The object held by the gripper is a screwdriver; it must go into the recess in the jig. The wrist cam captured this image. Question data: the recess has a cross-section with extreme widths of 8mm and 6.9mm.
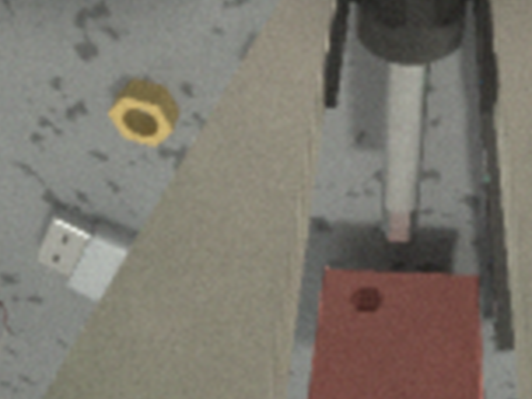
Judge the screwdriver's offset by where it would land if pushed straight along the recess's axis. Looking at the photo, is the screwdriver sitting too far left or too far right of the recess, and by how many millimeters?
Too far right, 6.9 mm

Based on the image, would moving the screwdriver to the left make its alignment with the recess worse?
No

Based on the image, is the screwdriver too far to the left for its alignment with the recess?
No
